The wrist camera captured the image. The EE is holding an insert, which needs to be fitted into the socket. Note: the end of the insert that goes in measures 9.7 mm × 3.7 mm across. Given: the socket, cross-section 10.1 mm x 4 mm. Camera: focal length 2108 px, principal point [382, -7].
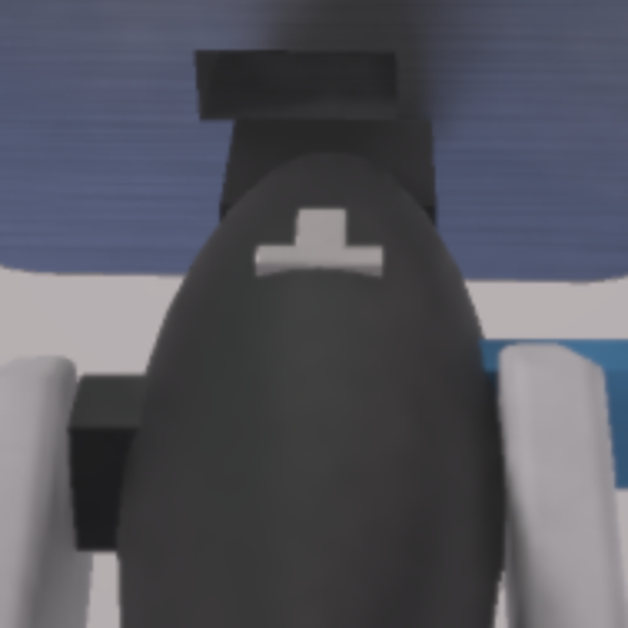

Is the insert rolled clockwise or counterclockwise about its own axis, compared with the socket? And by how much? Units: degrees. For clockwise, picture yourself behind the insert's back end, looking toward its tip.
Clockwise, 2°
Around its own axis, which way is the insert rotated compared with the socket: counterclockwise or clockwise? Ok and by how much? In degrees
Clockwise, 2°
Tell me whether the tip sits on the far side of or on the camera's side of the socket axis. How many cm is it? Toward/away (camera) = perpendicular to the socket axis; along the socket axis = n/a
Far side, 0.24 cm
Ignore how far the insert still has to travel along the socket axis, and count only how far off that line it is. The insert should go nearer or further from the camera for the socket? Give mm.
Nearer, 2.4 mm.
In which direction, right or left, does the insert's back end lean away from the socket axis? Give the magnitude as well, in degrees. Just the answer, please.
Right, 2°
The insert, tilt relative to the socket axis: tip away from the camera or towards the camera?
Away
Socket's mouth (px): [296, 86]
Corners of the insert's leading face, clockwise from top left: [239, 117], [426, 119], [425, 184], [240, 182]
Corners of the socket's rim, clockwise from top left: [193, 49], [396, 51], [397, 122], [199, 120]
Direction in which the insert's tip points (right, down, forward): [0.00, -0.33, 0.94]
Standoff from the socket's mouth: 0.15 cm
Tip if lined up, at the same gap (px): [293, 100]
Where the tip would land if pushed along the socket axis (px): [335, 136]
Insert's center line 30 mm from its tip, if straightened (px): [262, 560]
